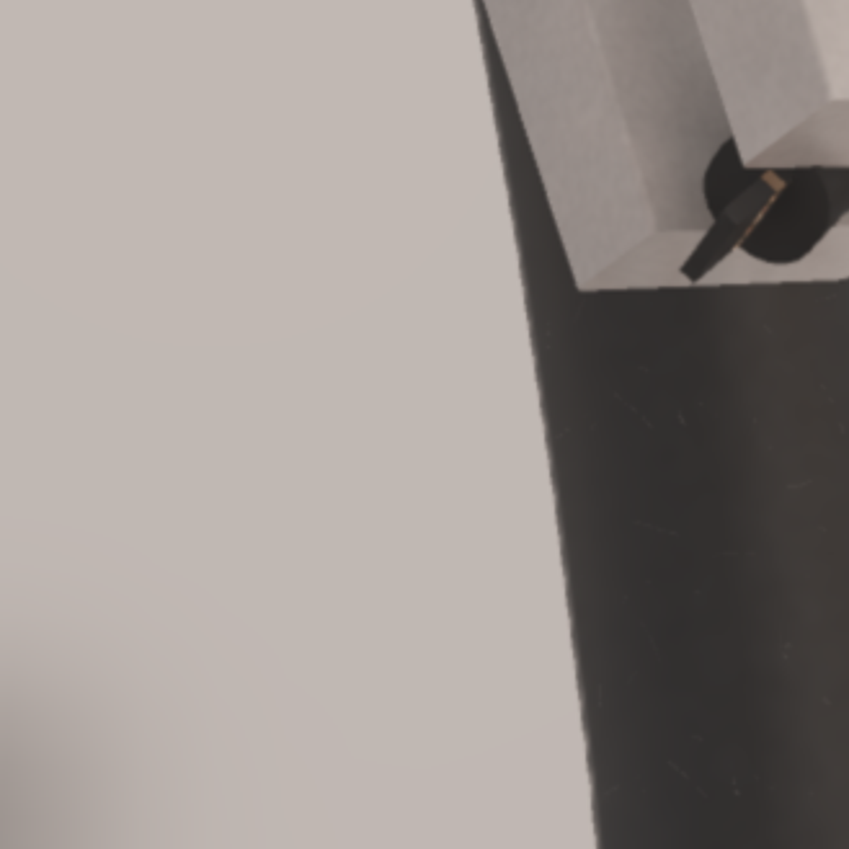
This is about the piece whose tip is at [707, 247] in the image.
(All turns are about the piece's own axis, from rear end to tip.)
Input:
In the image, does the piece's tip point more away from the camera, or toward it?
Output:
toward
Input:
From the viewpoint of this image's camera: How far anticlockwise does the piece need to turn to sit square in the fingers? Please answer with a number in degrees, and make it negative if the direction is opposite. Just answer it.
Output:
-12
